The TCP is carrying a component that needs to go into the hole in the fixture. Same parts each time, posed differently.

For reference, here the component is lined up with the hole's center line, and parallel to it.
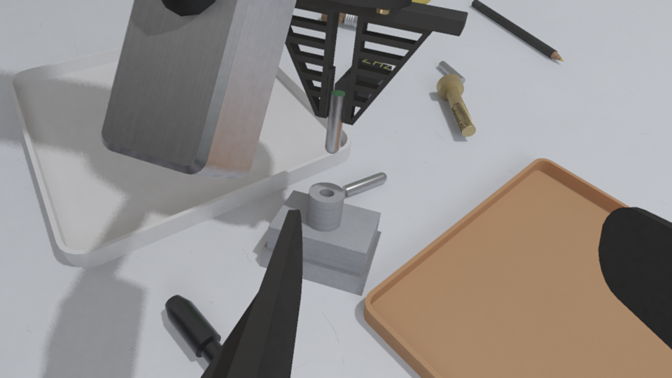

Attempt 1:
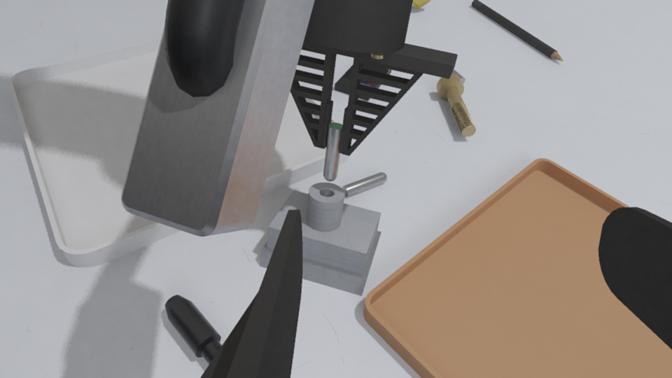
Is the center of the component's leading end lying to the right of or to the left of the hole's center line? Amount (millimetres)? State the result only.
0.6 mm right
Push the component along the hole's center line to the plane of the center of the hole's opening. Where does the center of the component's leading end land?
(328, 190)

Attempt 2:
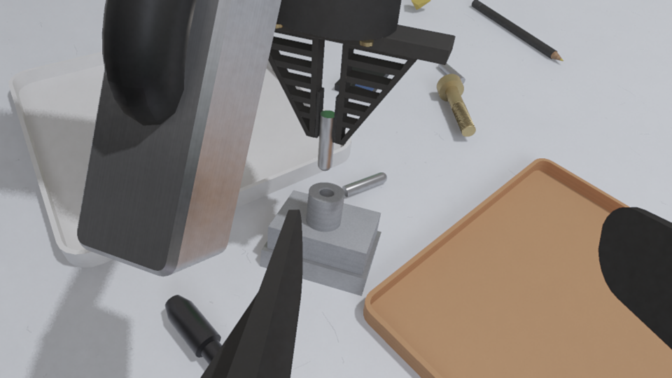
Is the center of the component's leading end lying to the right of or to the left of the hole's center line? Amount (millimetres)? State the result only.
2.4 mm left
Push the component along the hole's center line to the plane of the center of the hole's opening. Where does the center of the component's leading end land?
(321, 195)

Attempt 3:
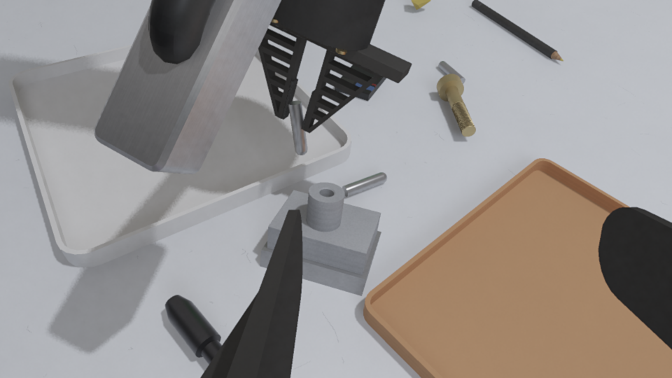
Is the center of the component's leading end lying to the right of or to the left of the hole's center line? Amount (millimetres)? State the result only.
14.8 mm left
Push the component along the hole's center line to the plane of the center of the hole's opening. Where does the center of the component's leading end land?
(301, 158)

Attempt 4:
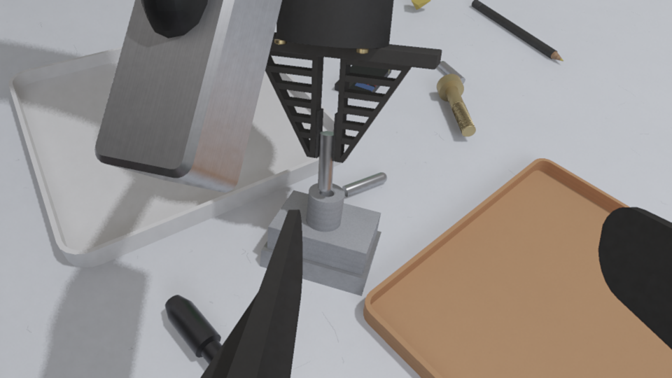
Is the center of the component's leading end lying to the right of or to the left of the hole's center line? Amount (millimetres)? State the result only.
1.1 mm left
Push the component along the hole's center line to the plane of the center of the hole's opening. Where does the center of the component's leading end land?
(323, 198)

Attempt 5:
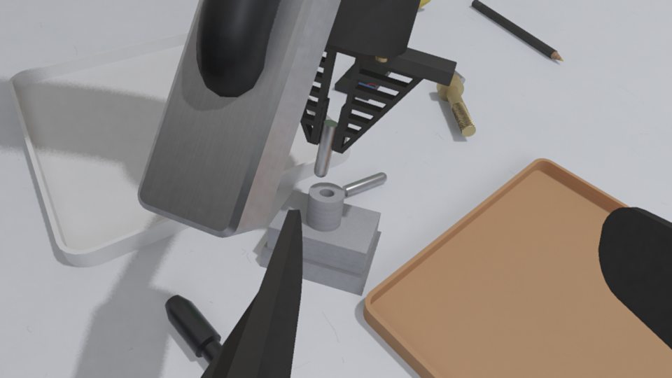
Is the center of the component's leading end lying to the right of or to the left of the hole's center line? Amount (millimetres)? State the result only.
4.4 mm left
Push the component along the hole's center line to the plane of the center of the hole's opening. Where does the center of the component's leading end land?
(318, 187)

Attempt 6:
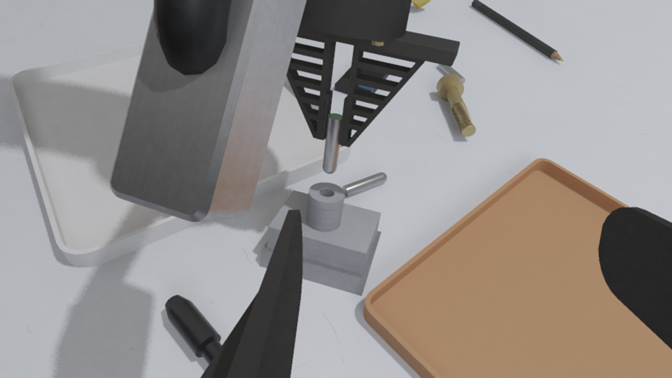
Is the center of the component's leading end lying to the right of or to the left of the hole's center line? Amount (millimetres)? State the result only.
0.1 mm left
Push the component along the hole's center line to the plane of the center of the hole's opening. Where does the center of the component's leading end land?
(326, 192)

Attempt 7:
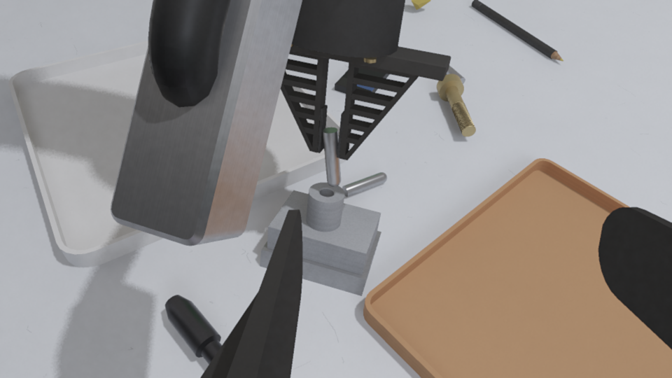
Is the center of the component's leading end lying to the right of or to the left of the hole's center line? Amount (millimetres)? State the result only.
3.4 mm right
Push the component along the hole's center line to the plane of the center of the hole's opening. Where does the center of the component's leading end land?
(333, 193)
